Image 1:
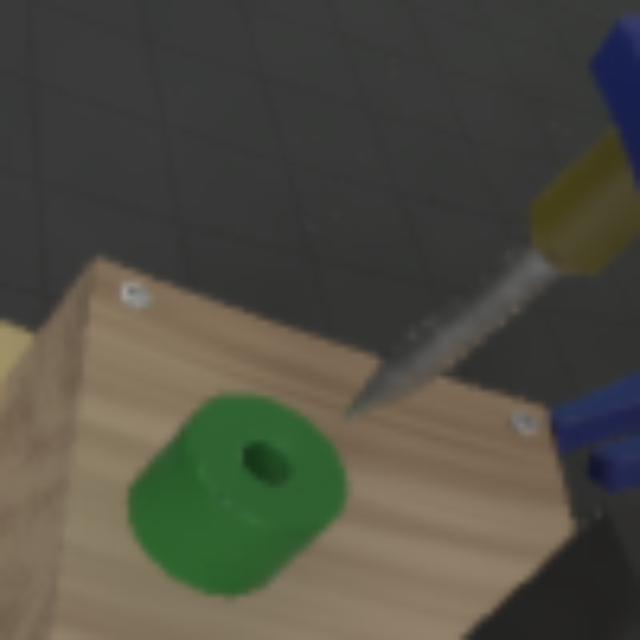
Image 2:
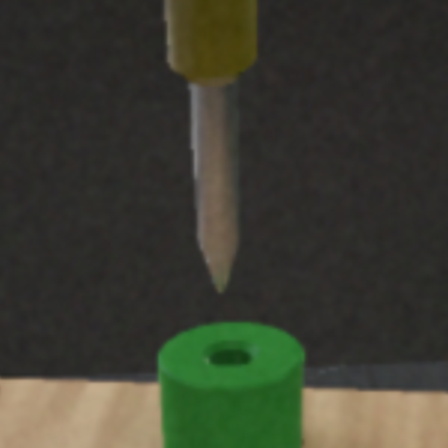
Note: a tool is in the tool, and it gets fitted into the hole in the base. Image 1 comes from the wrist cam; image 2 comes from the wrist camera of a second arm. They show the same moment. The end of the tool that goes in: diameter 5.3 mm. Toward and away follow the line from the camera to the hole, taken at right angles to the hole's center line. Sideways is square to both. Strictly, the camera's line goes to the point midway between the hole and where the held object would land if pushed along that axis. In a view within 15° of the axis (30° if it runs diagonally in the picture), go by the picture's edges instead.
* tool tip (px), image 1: (345, 417)
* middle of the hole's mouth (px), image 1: (271, 459)
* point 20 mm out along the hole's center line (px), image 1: (375, 346)
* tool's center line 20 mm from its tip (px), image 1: (485, 304)
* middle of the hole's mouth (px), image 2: (230, 353)
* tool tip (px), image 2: (221, 291)
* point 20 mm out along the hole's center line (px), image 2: (227, 207)
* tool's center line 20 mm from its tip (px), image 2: (216, 146)
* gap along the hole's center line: 10 mm
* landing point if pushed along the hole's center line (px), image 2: (222, 362)
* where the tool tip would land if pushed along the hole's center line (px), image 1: (294, 470)
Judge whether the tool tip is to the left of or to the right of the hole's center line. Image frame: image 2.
left
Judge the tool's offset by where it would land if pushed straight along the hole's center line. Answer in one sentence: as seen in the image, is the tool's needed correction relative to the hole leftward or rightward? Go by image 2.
Its needed correction is rightward.
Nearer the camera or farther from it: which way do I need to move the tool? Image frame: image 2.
Farther from it.
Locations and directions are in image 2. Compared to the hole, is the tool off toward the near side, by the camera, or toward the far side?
Toward the near side, 3 mm.
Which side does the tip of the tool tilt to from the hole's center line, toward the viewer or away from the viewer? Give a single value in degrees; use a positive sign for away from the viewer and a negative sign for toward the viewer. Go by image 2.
11
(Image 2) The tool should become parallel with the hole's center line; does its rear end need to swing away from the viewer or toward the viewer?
away
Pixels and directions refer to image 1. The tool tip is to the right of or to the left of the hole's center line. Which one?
right
